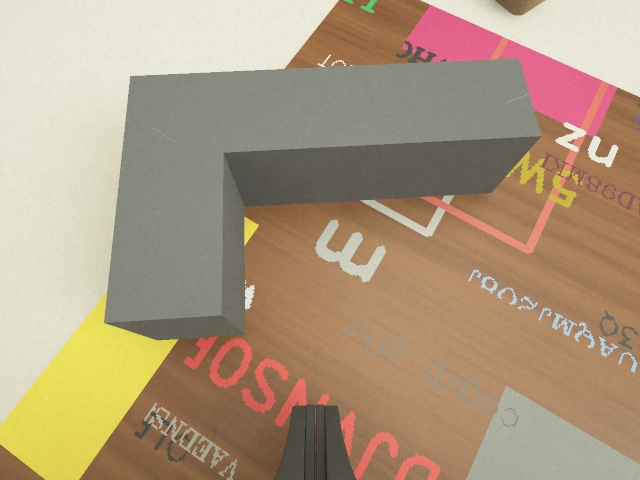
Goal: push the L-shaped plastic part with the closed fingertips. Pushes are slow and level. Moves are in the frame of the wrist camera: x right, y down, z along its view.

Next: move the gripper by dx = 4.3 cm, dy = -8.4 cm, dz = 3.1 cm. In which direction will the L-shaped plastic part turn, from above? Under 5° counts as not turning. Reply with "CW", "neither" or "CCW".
CCW
